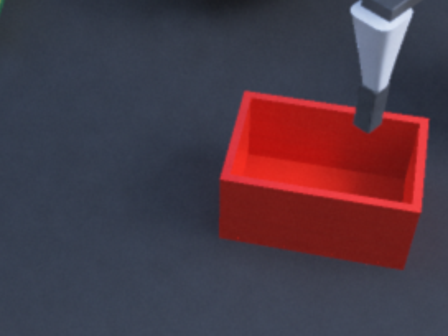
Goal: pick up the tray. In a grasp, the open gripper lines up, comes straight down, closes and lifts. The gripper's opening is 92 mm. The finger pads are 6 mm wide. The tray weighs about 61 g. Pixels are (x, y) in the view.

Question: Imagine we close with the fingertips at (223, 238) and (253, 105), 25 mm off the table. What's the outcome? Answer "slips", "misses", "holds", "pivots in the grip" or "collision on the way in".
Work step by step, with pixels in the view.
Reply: Way in: clear.
The fingers overlap it by 21 mm from their tips.
Width at the pads: 61 mm
Once gripped, the pads press on it head-on.
Weight: about 61 g
Center of mass: (321, 184), 43 mm horizontally from the middle of where it's gripped
The pads can hold that.
Answer: holds
